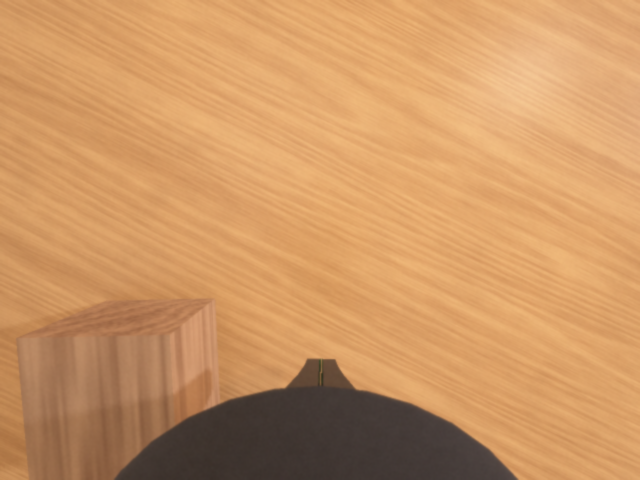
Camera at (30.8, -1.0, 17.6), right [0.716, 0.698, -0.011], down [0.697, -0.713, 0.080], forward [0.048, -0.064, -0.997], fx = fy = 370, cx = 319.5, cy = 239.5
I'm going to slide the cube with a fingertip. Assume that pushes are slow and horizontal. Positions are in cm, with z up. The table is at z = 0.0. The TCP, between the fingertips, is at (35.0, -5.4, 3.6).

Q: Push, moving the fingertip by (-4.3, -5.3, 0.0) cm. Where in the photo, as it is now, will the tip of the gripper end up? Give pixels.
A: (149, 387)

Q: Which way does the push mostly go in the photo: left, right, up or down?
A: left

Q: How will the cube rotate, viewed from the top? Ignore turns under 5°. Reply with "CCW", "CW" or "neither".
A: neither
